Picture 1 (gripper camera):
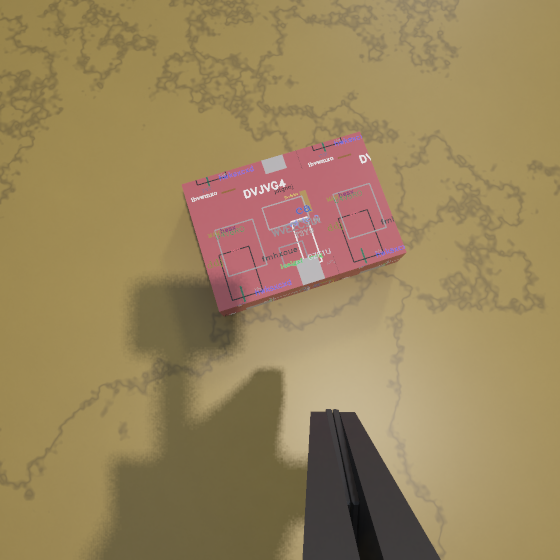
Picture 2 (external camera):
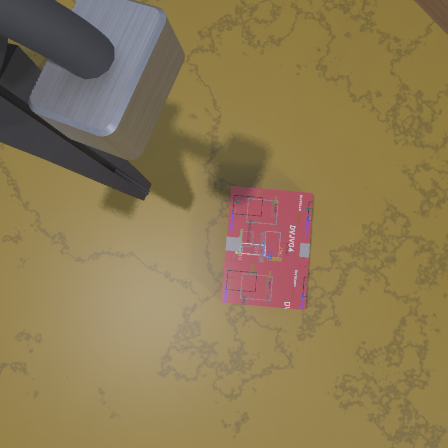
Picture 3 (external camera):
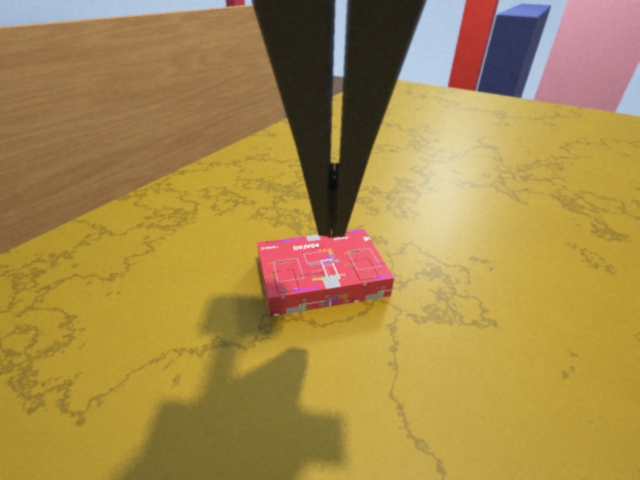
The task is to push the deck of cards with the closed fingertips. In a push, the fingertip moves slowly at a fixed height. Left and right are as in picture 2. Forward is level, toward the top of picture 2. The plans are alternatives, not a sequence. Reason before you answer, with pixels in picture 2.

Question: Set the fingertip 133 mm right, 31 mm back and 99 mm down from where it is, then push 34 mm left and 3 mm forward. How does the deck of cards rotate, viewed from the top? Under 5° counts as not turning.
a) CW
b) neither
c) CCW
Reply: Center of mass: (266, 247)
Path: (328, 252) to (286, 248)
The line of the push goes through the center of mass.
That leaves almost no lever to turn it.
Answer: b

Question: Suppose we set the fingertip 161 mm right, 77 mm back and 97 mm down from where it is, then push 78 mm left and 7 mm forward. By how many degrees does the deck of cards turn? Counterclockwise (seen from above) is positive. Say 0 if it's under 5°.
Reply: Center of mass: (266, 247)
Path: (366, 311) to (266, 302)
Looking along the push, its line passes 43 mm left of the center of mass.
Pushing on the left turns it clockwise.
Answer: -33
